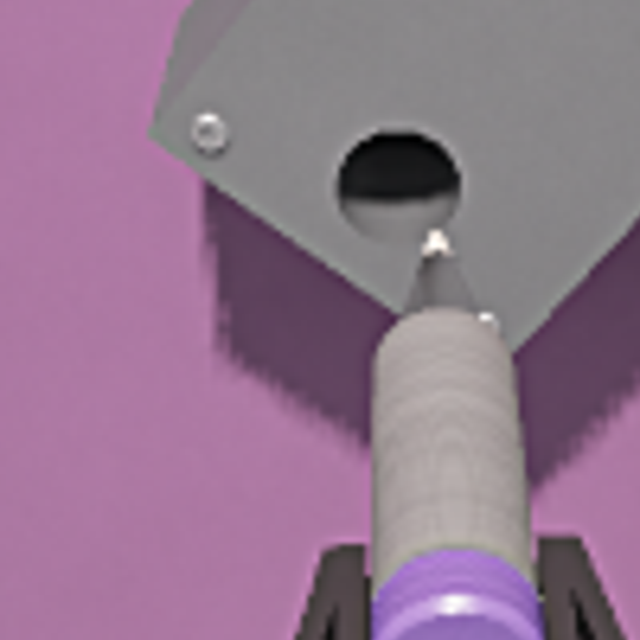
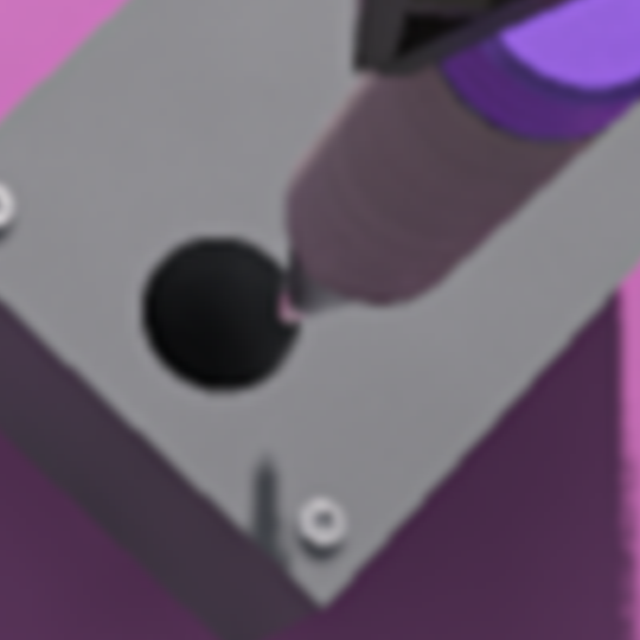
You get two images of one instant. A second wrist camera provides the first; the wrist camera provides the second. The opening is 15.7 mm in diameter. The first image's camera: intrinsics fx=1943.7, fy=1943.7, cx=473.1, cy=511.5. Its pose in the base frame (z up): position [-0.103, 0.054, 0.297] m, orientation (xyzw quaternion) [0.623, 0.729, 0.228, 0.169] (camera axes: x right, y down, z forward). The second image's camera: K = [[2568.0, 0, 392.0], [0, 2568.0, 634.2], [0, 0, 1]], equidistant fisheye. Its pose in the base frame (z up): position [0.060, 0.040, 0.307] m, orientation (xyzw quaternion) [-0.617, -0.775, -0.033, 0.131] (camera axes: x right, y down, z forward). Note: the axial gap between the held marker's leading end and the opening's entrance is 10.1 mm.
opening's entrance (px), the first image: [398, 188]
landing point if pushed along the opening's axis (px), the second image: [266, 338]
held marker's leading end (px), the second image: [287, 313]
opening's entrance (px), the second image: [220, 313]

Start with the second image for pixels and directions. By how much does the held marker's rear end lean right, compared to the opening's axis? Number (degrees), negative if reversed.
0
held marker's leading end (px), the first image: [436, 236]
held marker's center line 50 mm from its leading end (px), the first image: [447, 449]
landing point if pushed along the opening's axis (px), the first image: [435, 202]
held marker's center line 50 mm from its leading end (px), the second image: [427, 157]
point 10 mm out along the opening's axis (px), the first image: [398, 222]
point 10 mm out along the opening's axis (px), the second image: [240, 288]

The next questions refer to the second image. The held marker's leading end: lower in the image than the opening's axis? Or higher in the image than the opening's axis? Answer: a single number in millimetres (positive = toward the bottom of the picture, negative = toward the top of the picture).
2

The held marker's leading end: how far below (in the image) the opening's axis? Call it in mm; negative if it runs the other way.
2
